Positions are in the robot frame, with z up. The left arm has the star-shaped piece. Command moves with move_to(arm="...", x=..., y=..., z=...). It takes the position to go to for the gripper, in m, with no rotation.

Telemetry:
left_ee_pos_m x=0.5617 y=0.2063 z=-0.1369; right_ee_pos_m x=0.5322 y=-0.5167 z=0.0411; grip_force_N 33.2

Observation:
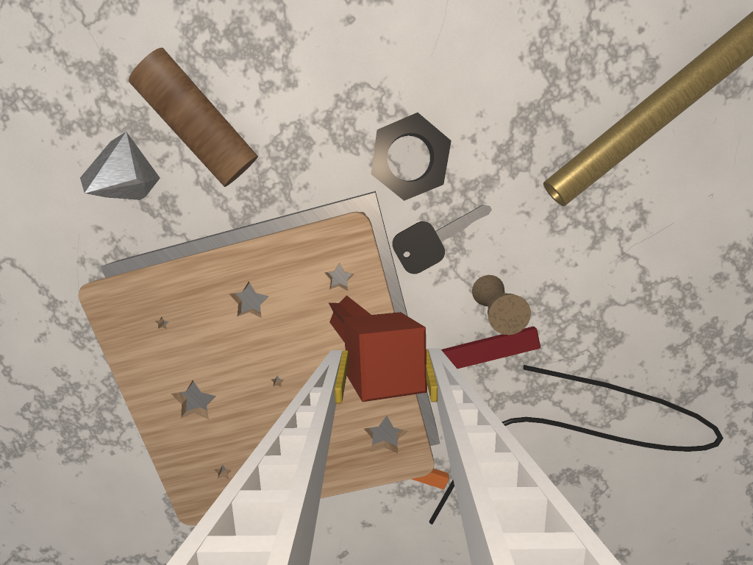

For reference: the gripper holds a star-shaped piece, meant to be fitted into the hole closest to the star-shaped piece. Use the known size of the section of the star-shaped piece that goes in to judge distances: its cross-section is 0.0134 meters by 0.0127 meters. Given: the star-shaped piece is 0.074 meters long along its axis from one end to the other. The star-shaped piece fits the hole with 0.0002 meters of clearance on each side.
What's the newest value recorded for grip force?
33.2 N
